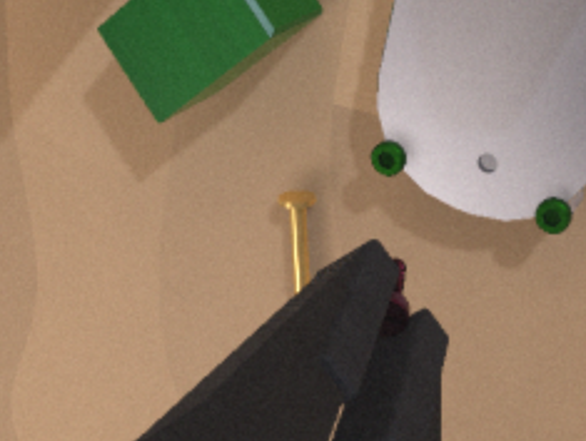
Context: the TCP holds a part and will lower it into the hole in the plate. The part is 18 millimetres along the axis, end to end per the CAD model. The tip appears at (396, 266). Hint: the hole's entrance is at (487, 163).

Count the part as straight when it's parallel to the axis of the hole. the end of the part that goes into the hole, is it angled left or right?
left
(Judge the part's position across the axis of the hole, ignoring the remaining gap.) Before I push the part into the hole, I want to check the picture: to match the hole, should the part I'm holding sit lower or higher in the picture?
higher
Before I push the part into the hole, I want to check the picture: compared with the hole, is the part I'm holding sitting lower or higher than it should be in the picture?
lower
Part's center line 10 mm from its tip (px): (391, 295)
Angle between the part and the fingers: 4.6°
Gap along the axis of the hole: 40 mm
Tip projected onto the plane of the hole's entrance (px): (483, 176)
